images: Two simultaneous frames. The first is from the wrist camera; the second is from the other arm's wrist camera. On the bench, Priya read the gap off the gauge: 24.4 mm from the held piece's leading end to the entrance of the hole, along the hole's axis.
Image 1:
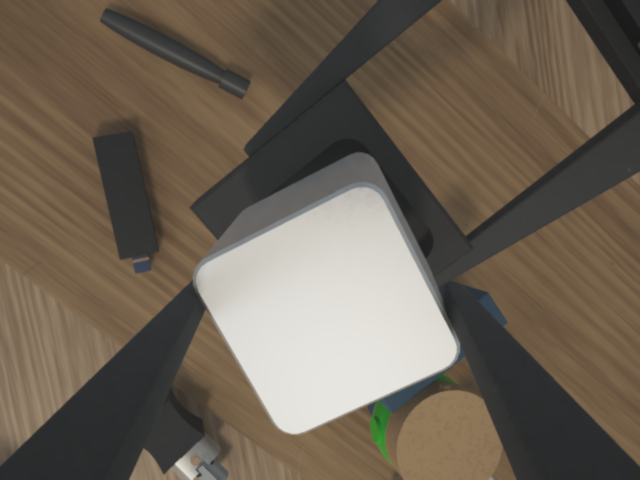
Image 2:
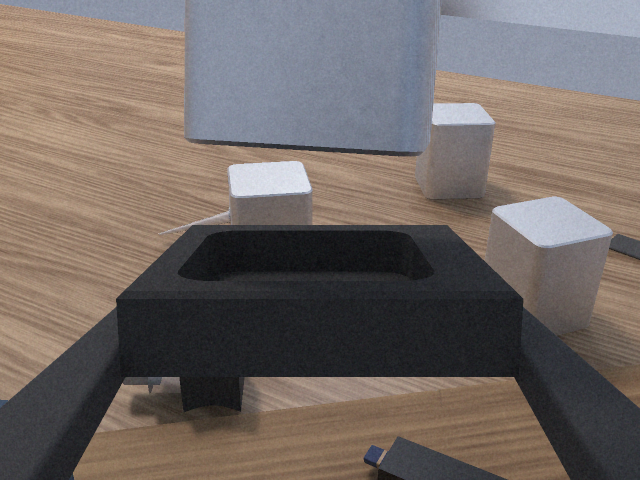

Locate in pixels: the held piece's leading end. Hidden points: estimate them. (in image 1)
(334, 248)
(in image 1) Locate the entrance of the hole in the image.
(338, 234)
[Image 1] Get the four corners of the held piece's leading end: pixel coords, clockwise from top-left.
(234, 217), (366, 149), (432, 279), (303, 341)
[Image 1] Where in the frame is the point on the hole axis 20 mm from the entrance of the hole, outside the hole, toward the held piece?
(338, 250)
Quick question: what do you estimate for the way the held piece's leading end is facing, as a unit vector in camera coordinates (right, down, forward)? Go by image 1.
[0.05, -0.23, 0.97]
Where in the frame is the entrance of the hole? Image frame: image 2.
(307, 251)
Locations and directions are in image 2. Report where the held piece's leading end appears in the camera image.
(318, 143)
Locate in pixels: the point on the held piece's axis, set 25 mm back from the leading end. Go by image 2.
(324, 25)
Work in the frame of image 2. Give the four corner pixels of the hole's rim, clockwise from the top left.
(212, 230), (406, 230), (441, 281), (169, 281)
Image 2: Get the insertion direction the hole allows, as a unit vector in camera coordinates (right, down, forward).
[0.00, 0.98, 0.20]
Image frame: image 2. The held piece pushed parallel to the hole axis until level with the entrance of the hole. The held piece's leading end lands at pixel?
(318, 251)
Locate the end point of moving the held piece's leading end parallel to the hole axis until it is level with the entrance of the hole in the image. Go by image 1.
(333, 228)
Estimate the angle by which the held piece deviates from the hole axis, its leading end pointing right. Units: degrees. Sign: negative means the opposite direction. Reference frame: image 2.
-3
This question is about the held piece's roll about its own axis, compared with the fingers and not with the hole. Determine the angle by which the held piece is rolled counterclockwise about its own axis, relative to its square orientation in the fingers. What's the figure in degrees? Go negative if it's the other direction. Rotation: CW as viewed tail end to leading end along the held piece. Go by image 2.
28
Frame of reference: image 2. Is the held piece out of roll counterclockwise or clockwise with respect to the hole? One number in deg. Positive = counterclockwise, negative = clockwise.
-11
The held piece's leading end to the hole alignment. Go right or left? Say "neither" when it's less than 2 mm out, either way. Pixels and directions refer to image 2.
left
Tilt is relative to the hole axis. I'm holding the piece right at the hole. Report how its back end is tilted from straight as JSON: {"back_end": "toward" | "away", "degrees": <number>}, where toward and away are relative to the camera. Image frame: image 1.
{"back_end": "toward", "degrees": 2}
